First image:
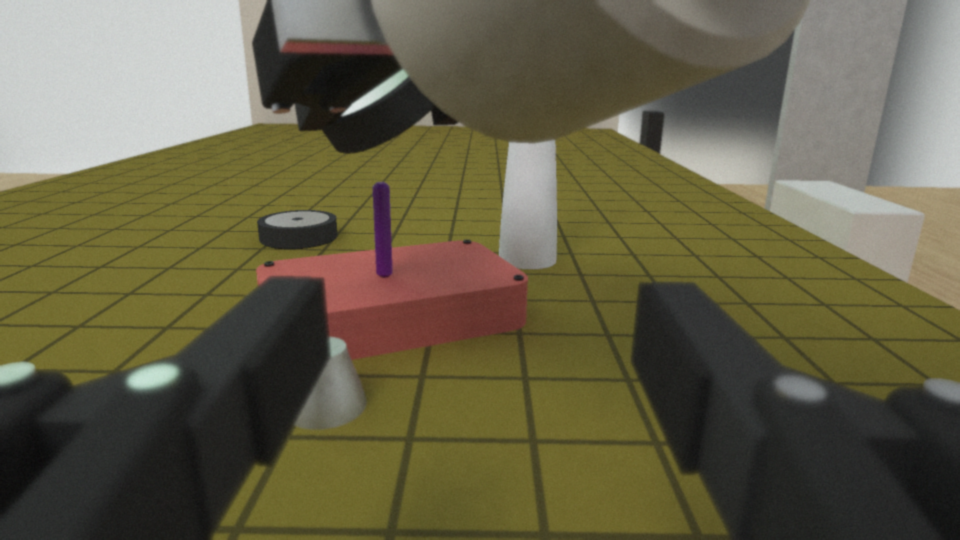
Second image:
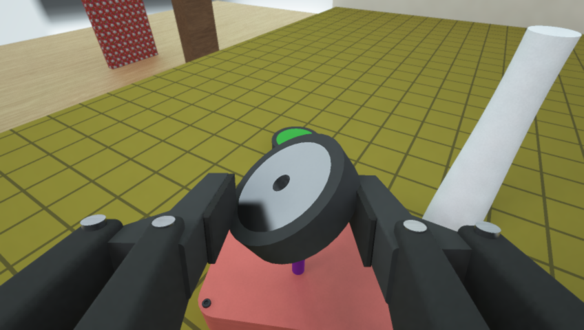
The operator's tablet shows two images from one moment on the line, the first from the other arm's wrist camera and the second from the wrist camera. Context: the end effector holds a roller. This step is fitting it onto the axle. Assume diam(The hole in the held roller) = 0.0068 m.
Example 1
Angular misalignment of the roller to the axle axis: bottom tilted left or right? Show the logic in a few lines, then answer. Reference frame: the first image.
Bottom at [390, 115]
10 mm back along its center line: [374, 90]
If it were straight, that would be at [389, 85]
The difference has a component of 14.7 px left
At about 2.97 px/mm, that's 14.7 / 2.97 = 4.9 mm
Its top leans asin(4.9 / 10) = 29° that way, so its bottom points right
Answer: Right
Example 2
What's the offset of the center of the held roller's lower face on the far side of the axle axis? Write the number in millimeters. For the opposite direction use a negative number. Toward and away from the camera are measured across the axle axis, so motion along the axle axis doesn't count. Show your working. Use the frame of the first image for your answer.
The first image: bottom at [390, 115], axle at [380, 182]
The second image: bottom at [300, 203], axle at [299, 224]
Let g be the gap along the axis, d the offset away from the first image's camera, and s the offset to the right in the first image
s ≈ 4.3 mm
In the first image it looks 23.2 mm out along the axis: 0.98 g + 0.19 d = 23.2
In the second image it looks 6.9 mm out along the axis: 0.63 g + 0.73 d - 0.26 s = 6.9
Solving: g = 25.9 mm, d = -11.3 mm
Answer: -11.3
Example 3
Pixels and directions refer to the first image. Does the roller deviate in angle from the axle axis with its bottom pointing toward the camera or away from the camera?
Away
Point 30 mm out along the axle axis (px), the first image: [377, 101]
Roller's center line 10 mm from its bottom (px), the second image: [284, 186]
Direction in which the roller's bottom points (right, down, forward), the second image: [0.54, 0.64, 0.54]
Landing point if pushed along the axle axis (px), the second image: [299, 247]
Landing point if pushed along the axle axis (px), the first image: [392, 188]
